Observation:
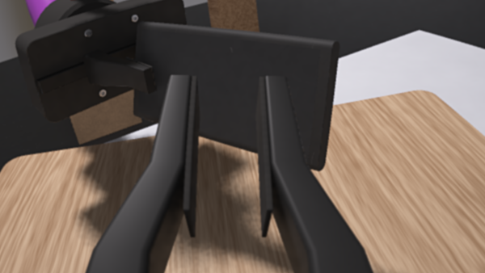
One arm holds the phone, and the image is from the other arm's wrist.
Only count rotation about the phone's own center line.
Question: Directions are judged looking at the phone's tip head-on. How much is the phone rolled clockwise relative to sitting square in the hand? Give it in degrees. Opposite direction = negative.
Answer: +18
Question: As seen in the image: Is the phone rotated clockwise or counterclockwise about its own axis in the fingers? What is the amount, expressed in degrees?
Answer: clockwise, 18 deg
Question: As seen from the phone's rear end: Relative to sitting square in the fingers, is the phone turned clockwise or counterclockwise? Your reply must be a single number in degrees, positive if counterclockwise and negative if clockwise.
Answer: +18
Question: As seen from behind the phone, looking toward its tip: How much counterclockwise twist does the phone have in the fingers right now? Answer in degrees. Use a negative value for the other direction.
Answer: +18
